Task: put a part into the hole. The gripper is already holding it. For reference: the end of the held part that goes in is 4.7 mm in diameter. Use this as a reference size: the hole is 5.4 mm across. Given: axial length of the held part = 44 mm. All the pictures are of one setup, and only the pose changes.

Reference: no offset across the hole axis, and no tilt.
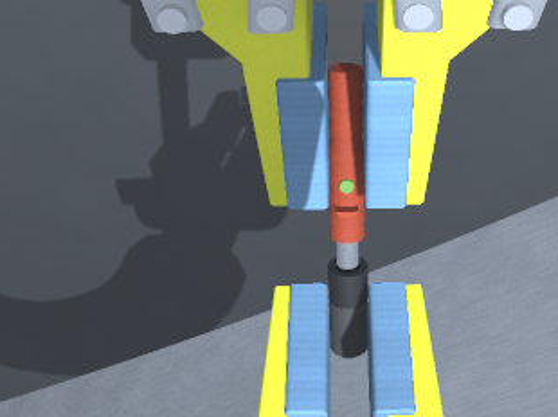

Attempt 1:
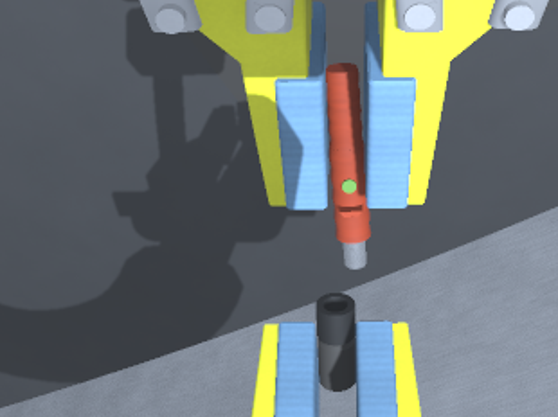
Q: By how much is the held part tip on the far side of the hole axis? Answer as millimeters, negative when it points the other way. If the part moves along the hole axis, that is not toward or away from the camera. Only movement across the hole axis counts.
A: +2

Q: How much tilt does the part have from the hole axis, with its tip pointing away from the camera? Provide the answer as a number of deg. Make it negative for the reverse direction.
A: -0.2
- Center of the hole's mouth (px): [335, 304]

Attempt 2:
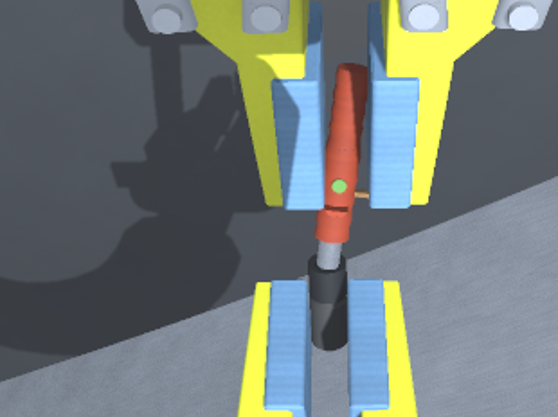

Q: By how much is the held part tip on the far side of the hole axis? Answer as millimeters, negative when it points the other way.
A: -4

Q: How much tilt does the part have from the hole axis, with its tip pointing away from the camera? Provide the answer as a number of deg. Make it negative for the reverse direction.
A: -3.1
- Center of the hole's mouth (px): [327, 262]

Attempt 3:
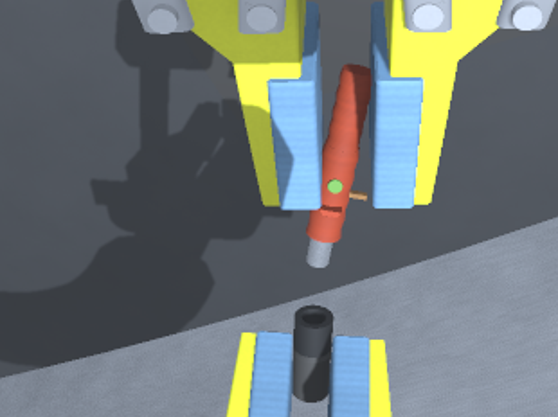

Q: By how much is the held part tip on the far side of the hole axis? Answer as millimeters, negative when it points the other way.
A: +3

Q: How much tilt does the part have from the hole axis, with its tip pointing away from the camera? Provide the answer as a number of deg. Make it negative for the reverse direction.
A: 0.0
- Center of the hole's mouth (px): [313, 316]

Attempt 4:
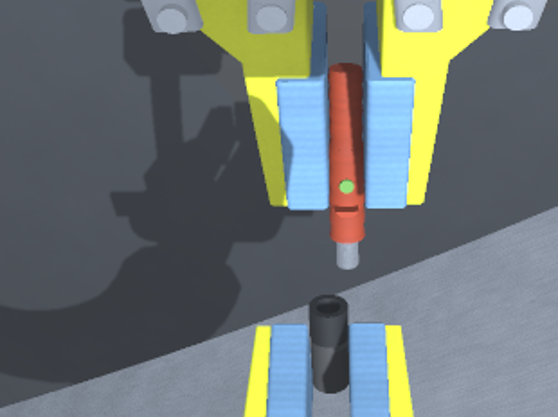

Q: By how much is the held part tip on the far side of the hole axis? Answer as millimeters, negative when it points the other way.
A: +3

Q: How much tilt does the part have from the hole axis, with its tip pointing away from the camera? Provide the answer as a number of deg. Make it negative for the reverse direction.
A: 0.0
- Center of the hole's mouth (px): [328, 305]

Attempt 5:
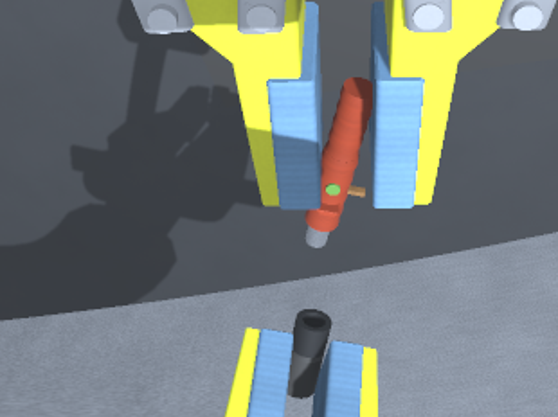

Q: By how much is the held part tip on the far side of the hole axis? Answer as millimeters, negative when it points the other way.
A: +1

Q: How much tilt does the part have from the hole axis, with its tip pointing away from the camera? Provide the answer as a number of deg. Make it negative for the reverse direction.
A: +17.5
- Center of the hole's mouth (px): [314, 320]

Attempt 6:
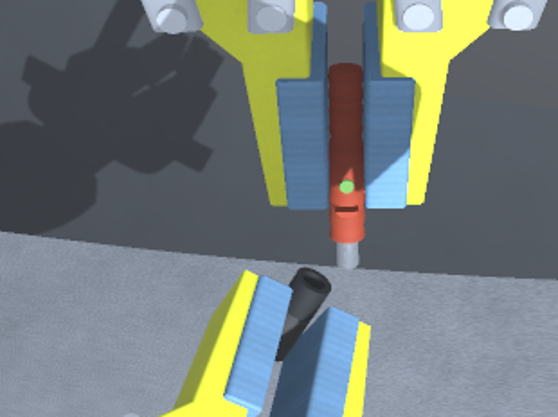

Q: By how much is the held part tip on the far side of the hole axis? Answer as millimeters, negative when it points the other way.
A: -1

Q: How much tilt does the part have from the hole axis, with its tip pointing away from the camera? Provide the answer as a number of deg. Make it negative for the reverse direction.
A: +9.9
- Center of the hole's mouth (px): [314, 280]

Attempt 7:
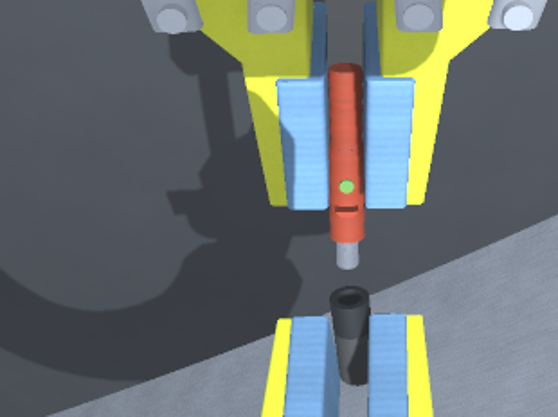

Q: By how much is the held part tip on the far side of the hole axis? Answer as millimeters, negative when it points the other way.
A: +3

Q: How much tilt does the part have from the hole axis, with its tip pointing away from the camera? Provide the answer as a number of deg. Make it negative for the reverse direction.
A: -0.3
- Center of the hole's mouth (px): [349, 297]
